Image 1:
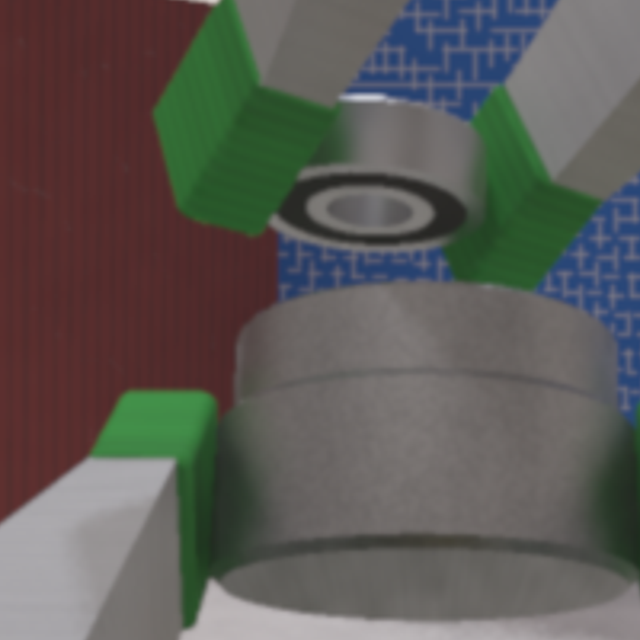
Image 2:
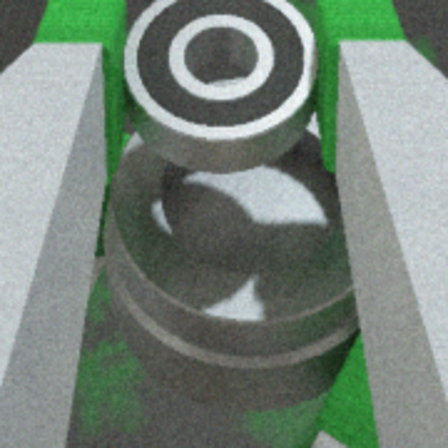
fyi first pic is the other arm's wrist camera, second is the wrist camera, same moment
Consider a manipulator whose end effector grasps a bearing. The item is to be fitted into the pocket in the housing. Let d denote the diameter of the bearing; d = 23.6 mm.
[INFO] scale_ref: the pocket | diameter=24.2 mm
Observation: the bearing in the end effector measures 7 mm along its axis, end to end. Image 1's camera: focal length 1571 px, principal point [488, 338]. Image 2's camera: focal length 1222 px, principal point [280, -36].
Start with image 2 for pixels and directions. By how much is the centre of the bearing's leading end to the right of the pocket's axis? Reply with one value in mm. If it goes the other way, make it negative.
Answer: -4.2
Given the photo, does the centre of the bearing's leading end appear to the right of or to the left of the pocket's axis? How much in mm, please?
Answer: left, 4.2 mm
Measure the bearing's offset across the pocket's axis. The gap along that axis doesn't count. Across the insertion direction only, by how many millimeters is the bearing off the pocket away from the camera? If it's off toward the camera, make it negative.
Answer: +4.7 mm
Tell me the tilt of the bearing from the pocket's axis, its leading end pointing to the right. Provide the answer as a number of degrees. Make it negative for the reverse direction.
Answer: 0
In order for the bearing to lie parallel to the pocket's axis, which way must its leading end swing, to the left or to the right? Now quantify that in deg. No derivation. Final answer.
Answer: 0 degrees
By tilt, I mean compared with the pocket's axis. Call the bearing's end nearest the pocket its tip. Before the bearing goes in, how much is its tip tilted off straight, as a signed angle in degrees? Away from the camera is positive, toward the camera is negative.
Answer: +2°
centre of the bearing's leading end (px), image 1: [370, 211]
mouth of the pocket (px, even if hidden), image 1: [428, 347]
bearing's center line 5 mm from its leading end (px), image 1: [372, 166]
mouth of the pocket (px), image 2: [253, 189]
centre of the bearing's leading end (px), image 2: [221, 90]
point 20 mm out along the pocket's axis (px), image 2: [256, 99]
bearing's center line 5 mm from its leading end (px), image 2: [221, 66]
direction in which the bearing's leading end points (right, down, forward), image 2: [-0.04, 0.65, 0.76]
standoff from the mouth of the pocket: 15.3 mm
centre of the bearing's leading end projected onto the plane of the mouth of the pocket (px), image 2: [221, 159]
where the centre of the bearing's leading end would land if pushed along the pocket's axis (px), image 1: [366, 351]
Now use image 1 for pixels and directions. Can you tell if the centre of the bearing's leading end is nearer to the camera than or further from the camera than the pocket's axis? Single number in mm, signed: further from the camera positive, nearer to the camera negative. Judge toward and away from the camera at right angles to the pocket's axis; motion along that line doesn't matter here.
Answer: +1.6
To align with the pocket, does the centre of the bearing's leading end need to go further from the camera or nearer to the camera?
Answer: nearer
